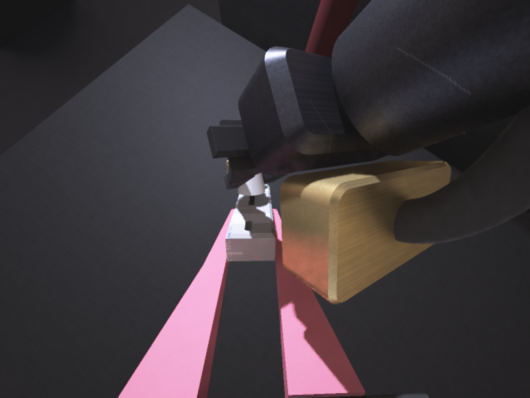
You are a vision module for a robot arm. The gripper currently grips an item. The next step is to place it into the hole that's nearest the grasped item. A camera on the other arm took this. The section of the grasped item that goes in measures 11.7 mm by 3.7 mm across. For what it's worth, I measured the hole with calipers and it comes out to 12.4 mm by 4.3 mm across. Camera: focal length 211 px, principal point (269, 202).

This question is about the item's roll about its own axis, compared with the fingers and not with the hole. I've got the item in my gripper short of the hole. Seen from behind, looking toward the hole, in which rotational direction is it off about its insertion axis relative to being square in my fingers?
Clockwise
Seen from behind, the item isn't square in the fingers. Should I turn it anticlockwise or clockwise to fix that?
anticlockwise
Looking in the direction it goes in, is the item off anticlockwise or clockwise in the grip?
clockwise
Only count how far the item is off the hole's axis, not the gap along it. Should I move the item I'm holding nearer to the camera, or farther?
I should move it nearer.
